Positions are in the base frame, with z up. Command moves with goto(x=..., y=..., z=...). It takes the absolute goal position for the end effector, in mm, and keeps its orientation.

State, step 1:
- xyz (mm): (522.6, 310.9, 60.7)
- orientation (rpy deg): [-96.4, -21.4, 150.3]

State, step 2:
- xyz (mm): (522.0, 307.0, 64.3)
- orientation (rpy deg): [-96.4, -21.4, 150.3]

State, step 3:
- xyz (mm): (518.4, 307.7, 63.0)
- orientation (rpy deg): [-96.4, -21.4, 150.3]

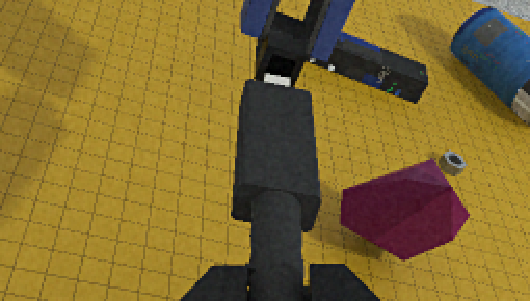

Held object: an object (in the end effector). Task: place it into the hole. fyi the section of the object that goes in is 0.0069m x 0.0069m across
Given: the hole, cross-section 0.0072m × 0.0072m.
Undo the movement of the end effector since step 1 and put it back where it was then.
goto(x=522.6, y=310.9, z=60.7)
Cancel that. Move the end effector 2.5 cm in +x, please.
goto(x=543.4, y=307.7, z=63.0)
